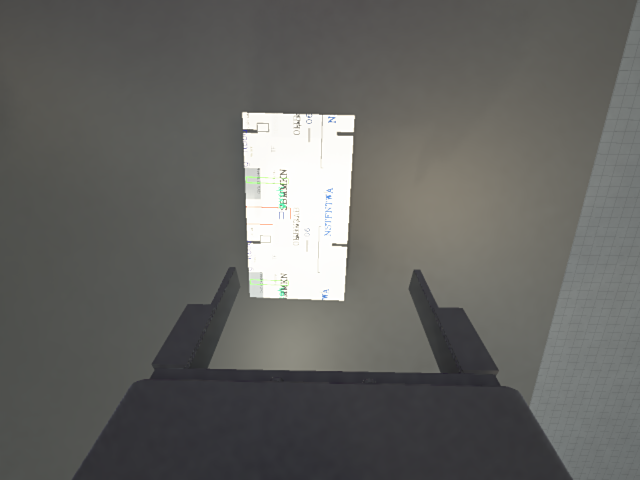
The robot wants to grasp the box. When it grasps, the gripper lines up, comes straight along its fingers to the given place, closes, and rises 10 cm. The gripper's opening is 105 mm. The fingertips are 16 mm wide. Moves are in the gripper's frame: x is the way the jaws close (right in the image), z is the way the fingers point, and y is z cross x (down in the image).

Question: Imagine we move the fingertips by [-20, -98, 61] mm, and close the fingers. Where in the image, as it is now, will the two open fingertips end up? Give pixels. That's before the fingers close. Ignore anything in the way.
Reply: [206, 85] and [381, 85]

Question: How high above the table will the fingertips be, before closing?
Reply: 42 mm

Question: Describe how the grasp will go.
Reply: The fingers miss it, and close on air.

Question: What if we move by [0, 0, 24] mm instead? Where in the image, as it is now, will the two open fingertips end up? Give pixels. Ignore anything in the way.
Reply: [248, 253] and [400, 254]

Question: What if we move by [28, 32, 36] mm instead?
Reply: [294, 277] and [425, 278]

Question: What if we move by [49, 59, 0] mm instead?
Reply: [318, 336] and [461, 339]

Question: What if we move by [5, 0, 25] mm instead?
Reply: [256, 252] and [408, 254]

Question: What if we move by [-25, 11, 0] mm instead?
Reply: [202, 288] and [366, 290]

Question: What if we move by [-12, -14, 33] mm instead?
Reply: [231, 229] and [383, 231]
